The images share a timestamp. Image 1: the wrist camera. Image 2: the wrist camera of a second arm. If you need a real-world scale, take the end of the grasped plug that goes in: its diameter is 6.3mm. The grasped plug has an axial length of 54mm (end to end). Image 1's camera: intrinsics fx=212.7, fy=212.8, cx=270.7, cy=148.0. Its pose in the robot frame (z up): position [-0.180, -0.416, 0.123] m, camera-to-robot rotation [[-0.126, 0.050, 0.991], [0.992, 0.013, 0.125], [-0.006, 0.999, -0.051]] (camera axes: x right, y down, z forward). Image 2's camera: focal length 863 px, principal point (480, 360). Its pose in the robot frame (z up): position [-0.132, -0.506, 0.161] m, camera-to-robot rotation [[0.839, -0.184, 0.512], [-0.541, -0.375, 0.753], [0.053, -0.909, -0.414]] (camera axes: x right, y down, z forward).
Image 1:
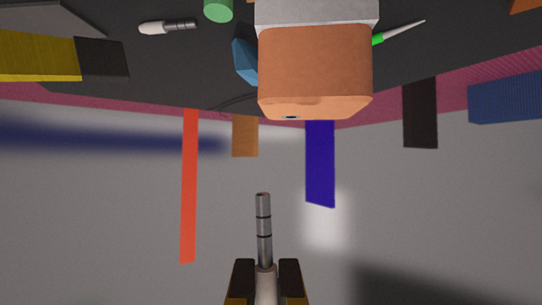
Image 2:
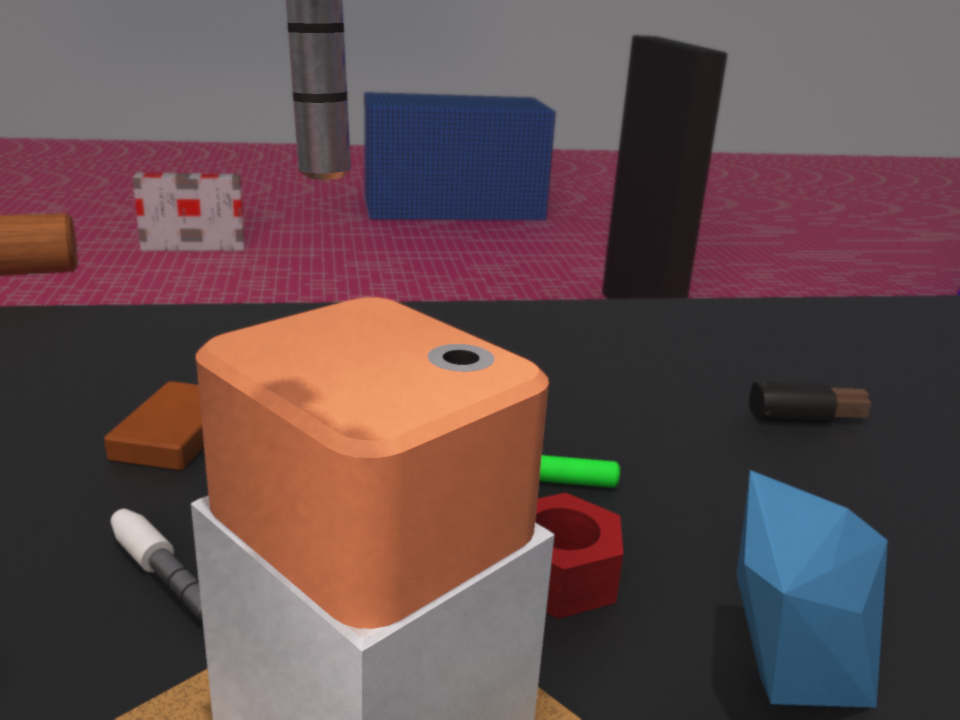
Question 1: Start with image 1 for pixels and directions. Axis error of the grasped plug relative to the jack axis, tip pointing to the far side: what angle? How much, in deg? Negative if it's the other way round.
0.9
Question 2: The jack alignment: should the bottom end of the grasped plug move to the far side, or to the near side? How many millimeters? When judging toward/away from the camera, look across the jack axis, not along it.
Far side, 36.4 mm
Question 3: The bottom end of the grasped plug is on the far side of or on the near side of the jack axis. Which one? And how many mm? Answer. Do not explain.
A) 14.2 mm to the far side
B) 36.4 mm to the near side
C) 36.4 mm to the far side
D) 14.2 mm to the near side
B
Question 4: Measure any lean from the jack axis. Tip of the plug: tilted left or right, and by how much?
Left by 3.0°
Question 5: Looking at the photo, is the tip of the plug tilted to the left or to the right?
To the left.
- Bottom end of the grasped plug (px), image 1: (262, 192)
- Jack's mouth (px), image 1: (291, 117)
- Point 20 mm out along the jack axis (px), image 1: (291, 150)
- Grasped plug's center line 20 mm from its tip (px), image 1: (264, 241)
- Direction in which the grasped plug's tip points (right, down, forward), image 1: [-0.05, -1.00, 0.07]
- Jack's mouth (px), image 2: (461, 357)
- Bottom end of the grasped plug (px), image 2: (325, 176)
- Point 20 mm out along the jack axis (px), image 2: (466, 249)
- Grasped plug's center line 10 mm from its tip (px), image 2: (319, 90)
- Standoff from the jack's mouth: 39.1 mm
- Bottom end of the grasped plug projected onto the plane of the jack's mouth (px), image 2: (331, 452)
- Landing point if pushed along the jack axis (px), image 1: (263, 100)
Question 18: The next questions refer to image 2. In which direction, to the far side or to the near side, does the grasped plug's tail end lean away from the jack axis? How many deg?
Far side, 1.9°
